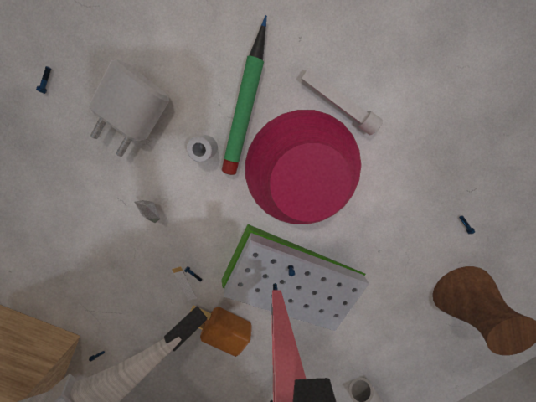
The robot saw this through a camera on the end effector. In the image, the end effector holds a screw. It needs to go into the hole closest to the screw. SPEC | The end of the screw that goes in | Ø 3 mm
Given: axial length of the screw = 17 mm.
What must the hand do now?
Move the screw 1 mm right and 4 mm closer to the camera. Then push it straight in.
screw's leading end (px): (274, 284)
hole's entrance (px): (273, 261)
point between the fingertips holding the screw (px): (276, 299)
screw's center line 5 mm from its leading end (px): (275, 290)
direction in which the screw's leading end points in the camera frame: [-0.04, -0.35, 0.93]
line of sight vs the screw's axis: 40°
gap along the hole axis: 21 mm
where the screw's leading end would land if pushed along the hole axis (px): (272, 266)
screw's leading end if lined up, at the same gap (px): (275, 280)
